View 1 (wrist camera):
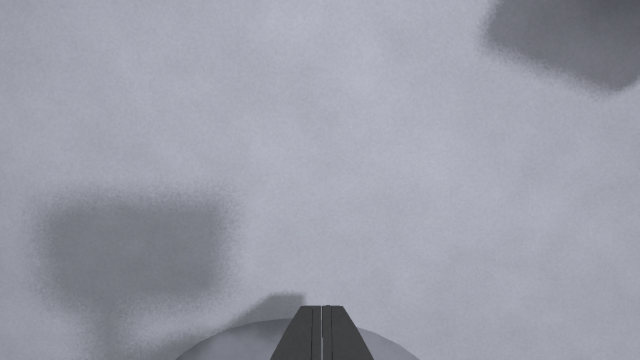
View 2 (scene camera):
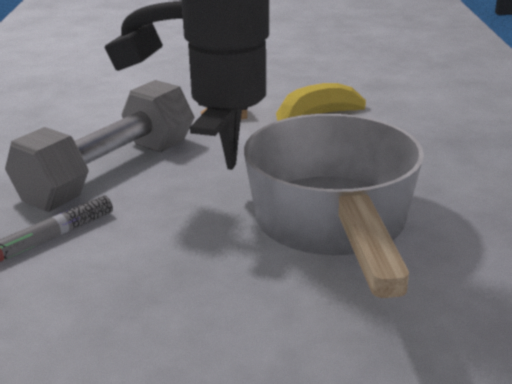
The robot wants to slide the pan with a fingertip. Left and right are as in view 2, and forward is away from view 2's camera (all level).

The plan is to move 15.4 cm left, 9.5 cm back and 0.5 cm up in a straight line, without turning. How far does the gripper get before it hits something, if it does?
All the way
